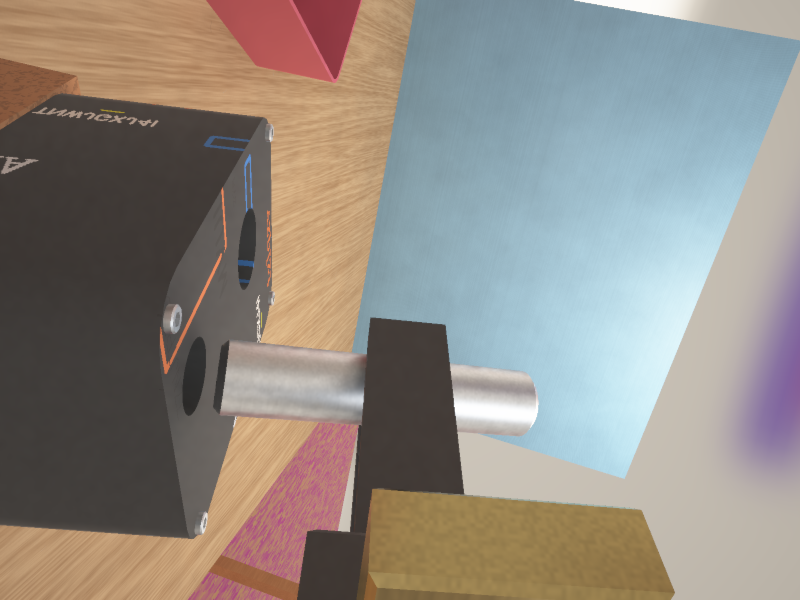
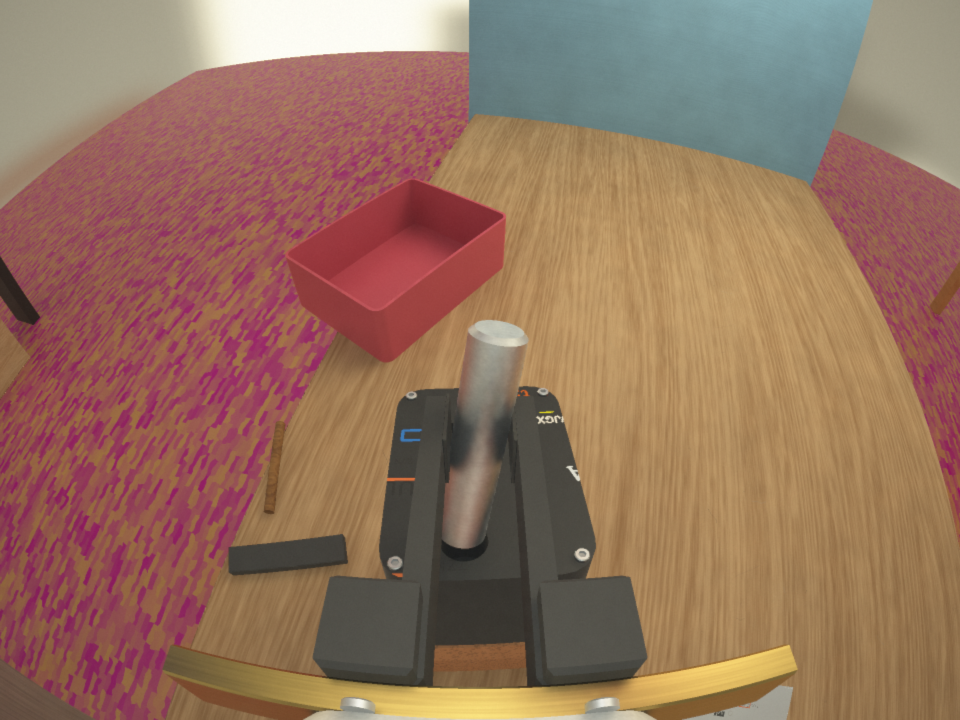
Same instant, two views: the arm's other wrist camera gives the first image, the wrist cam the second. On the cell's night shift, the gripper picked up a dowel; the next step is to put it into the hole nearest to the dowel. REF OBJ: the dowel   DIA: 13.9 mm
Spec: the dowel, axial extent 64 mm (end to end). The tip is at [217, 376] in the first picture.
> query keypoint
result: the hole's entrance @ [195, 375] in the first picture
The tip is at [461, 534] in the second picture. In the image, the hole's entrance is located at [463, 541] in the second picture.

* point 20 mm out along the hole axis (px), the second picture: [462, 499]
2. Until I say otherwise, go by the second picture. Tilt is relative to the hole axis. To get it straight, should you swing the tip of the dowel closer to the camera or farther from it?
farther
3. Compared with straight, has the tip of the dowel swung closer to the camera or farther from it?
closer
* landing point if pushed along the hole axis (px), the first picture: [194, 374]
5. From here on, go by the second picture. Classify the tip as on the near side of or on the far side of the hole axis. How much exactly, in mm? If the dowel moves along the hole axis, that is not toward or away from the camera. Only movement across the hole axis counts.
0 mm
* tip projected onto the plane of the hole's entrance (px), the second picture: [461, 542]
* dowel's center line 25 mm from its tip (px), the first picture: [349, 388]
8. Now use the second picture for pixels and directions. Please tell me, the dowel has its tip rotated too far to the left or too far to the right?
Too far to the left.
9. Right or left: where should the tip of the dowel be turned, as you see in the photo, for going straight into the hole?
right
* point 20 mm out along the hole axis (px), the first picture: [304, 385]
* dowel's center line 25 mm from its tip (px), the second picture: [473, 467]
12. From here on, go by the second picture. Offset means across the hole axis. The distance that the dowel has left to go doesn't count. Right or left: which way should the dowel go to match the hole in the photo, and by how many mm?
Right, 1 mm
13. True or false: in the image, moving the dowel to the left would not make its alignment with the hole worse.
False
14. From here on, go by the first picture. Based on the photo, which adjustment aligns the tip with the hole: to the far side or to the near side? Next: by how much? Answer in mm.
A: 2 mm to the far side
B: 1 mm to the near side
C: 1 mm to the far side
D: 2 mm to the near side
C
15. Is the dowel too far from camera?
No
